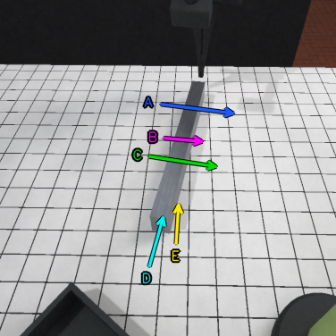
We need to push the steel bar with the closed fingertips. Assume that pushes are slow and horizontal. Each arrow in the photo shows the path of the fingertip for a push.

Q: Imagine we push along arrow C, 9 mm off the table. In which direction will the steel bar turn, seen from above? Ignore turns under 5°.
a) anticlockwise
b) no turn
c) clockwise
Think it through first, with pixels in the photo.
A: The push goes from (149, 156) to (215, 166).
In the photo, it goes mostly right.
The center of mass is at (183, 144).
The push's line passes below the center of mass.
Pushing right, below the center of mass, turns it counterclockwise.
Answer: a
